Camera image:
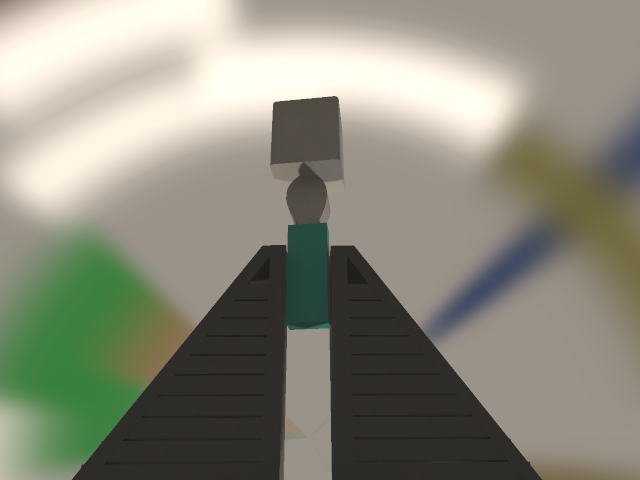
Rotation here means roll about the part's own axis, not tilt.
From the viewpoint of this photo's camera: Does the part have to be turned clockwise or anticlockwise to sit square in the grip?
Clockwise

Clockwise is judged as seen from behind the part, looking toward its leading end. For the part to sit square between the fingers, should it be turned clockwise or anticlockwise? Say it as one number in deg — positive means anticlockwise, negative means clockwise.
-8

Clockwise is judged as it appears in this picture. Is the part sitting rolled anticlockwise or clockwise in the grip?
Anticlockwise
